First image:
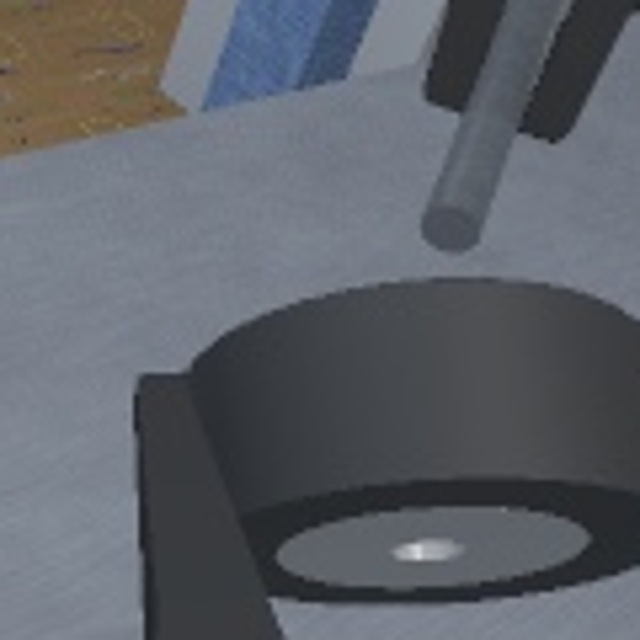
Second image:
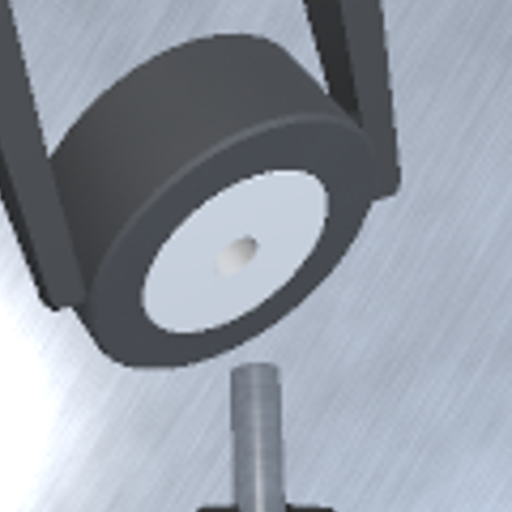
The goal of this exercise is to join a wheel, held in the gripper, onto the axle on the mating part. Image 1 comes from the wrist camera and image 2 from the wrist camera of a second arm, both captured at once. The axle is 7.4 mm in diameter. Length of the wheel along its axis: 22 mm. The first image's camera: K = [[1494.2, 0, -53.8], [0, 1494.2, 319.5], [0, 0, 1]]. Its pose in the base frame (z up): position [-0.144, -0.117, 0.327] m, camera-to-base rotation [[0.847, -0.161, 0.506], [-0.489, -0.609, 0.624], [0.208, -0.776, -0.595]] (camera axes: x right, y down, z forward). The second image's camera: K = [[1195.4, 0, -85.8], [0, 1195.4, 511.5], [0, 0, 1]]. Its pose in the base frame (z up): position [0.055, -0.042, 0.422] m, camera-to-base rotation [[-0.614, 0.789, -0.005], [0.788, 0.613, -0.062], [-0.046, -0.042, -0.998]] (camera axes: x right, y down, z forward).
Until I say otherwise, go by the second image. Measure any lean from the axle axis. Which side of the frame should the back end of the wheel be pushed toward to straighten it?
Right
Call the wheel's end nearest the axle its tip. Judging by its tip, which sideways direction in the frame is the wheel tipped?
Right
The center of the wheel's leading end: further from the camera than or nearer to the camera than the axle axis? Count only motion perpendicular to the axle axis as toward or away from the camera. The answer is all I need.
Further
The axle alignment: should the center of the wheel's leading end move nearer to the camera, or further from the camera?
Nearer
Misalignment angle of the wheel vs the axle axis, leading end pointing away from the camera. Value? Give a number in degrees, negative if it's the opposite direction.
-11
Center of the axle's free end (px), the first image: [450, 229]
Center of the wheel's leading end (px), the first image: [407, 371]
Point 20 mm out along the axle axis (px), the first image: [411, 335]
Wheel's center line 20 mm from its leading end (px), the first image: [426, 536]
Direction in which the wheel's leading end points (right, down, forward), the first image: [0.02, -0.91, 0.41]
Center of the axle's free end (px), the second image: [254, 371]
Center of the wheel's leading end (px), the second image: [235, 256]
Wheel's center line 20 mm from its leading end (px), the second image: [173, 180]
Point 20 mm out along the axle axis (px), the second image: [250, 253]
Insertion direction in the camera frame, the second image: [-0.04, 0.96, -0.27]
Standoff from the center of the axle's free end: 21.5 mm
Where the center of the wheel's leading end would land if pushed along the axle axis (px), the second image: [239, 381]
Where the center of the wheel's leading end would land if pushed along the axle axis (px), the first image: [449, 256]
